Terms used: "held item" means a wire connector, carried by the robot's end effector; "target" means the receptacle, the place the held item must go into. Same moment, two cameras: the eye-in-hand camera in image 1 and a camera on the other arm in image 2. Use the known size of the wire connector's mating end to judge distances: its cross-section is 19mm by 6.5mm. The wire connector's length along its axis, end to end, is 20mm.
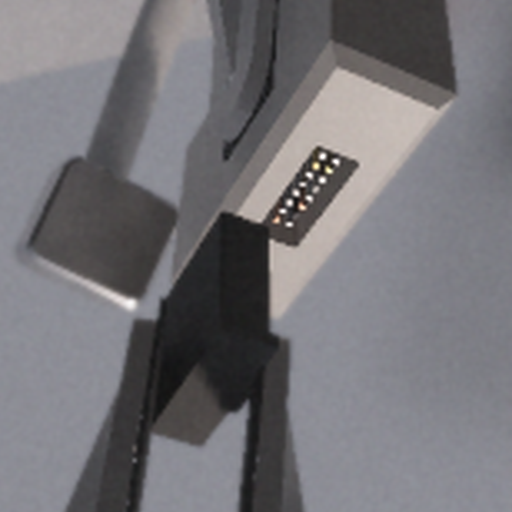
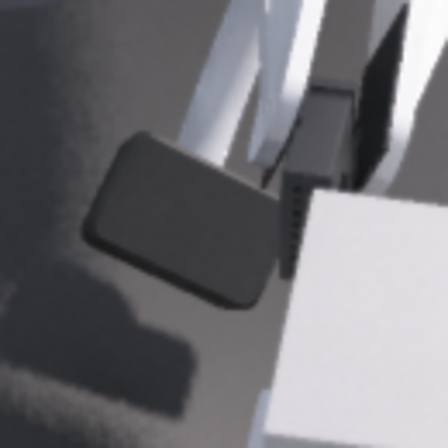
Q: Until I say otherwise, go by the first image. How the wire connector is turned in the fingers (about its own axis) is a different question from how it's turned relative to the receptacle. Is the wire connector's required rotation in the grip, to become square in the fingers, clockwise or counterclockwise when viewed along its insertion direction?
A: Counterclockwise

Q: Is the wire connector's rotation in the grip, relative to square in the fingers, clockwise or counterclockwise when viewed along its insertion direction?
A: Clockwise

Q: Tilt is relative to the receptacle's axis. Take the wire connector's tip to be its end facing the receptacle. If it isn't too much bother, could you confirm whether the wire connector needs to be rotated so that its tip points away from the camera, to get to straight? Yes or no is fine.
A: No

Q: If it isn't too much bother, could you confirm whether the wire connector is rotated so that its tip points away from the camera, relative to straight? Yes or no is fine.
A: Yes

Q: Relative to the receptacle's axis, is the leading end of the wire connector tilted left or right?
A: left

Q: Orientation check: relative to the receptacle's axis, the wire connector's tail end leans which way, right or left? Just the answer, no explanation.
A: right

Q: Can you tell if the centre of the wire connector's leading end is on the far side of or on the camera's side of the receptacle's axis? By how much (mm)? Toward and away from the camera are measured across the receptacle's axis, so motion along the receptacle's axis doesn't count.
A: camera's side, 3.9 mm

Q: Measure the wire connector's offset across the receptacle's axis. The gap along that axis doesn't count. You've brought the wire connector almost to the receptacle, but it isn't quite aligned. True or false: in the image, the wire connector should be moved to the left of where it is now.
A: False

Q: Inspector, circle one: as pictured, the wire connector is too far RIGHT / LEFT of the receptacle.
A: Left
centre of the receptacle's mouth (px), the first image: [305, 199]
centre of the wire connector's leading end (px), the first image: [213, 266]
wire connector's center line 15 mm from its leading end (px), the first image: [211, 359]
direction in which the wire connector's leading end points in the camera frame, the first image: [-0.03, -0.78, 0.62]
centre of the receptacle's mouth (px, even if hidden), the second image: [383, 350]
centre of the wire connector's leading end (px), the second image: [303, 231]
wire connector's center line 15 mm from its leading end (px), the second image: [322, 160]
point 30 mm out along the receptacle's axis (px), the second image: [407, 179]
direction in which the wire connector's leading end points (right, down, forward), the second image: [-0.11, 0.78, -0.62]
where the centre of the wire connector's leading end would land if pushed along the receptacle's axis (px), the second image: [282, 331]
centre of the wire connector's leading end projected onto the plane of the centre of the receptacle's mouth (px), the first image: [221, 174]
